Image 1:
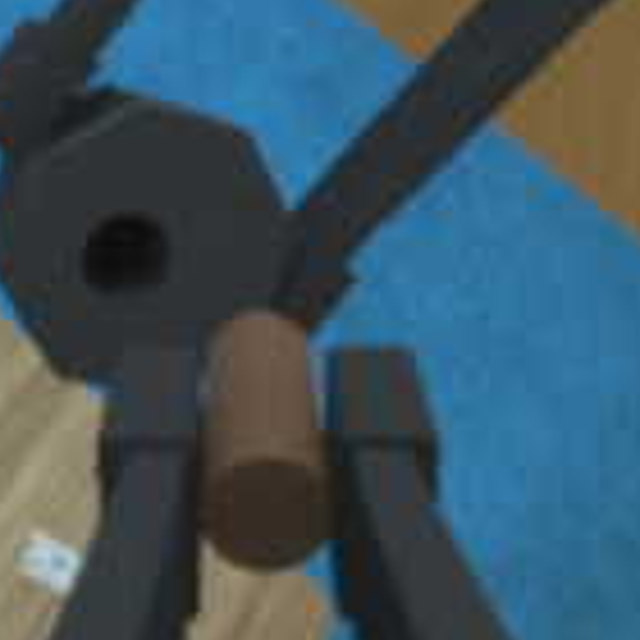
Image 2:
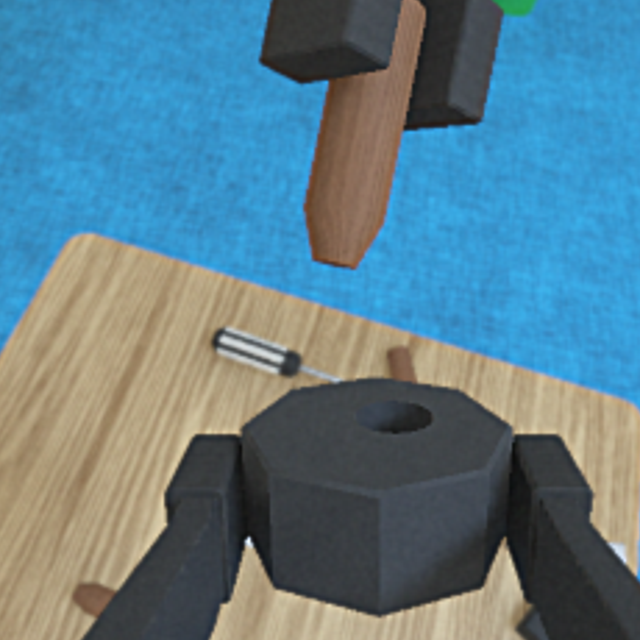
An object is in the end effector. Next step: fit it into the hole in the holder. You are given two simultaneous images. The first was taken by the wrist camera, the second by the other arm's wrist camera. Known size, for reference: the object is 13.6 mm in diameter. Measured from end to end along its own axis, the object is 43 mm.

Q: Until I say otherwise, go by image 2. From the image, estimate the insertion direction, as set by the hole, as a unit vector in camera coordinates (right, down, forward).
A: [0.00, 0.95, 0.31]
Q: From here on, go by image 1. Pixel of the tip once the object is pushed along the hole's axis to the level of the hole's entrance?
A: (189, 280)
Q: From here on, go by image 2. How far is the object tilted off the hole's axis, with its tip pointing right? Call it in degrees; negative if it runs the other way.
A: -11
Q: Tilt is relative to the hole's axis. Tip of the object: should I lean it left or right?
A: Right.
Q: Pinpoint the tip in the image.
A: (333, 264)
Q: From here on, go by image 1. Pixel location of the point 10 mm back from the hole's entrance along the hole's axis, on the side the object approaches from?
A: (146, 276)
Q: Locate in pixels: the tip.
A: (258, 335)
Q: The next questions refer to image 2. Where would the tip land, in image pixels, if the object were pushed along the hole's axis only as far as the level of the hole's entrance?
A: (335, 424)
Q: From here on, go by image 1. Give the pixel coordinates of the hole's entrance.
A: (127, 259)
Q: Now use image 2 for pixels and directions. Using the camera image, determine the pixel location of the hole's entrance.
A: (394, 416)
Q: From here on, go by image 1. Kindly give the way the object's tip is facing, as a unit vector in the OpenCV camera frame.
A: [0.00, -0.33, 0.94]
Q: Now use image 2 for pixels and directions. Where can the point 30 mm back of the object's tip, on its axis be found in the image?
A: (369, 85)
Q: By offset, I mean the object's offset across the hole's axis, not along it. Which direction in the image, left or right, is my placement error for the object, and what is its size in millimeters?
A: Left, 10.3 mm
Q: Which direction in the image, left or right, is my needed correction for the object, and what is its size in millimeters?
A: Right, 10.3 mm
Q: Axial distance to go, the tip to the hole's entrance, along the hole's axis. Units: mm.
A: 28.6 mm
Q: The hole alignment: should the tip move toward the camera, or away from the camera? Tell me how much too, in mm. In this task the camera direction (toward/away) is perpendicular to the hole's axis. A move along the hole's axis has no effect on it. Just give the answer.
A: Away, 3.3 mm
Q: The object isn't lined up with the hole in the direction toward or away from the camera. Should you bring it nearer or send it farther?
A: Farther
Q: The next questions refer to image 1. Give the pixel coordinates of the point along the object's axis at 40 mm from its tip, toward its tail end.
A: (266, 498)
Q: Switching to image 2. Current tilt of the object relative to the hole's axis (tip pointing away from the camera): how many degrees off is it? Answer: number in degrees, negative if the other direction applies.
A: -19
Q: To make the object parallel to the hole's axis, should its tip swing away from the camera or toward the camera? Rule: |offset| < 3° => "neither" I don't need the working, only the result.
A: Away
